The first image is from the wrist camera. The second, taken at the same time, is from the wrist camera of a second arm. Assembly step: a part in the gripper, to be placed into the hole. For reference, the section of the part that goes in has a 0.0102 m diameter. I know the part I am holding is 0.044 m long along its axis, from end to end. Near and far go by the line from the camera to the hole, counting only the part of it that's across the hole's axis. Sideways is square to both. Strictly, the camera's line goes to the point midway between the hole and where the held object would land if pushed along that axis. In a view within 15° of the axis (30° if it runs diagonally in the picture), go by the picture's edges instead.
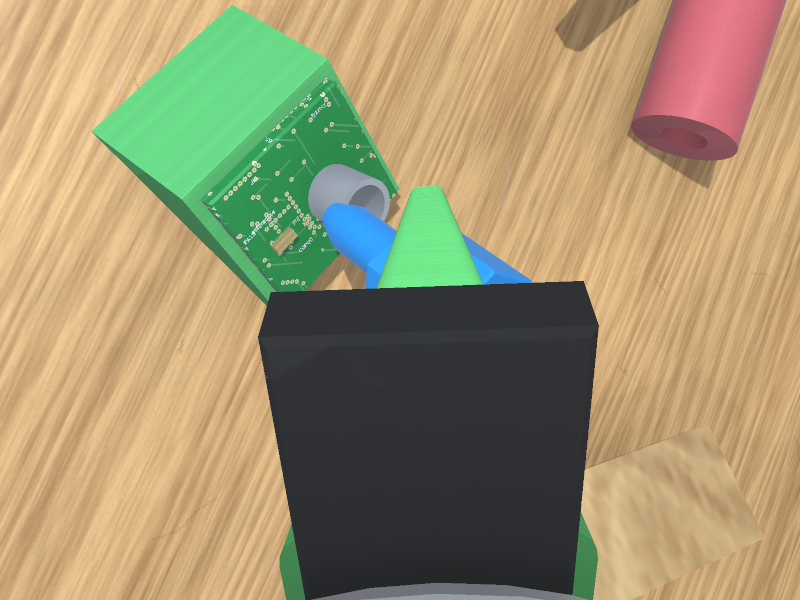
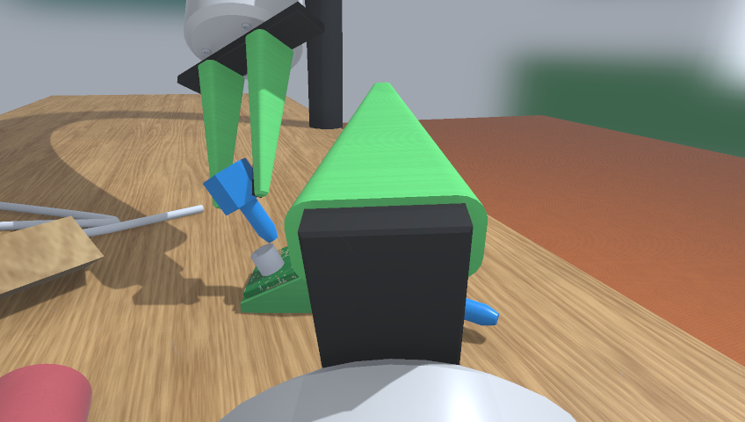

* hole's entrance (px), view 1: (366, 208)
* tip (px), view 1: (333, 215)
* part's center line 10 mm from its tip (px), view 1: (363, 238)
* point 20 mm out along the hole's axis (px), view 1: (430, 239)
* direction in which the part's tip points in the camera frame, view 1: [-0.63, -0.51, 0.58]
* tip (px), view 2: (273, 239)
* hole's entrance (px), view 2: (262, 250)
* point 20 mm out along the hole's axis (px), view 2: (242, 218)
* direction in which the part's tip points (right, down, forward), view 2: [0.51, 0.82, 0.24]
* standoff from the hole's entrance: 0.6 mm
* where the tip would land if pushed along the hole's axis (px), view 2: (274, 240)
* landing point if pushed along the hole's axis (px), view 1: (332, 214)
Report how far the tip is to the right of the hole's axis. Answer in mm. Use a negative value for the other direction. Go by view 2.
8.0
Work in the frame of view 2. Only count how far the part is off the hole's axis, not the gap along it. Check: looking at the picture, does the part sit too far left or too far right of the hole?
Too far right
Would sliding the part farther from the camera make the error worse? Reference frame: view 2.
Yes
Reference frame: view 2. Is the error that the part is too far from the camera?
Yes
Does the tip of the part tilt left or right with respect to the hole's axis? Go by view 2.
right
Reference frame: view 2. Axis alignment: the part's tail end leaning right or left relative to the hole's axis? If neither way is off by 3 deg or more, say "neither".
left
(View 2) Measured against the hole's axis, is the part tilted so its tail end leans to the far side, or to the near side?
far side
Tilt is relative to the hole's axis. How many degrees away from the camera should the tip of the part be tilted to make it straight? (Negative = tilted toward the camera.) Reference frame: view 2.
8°
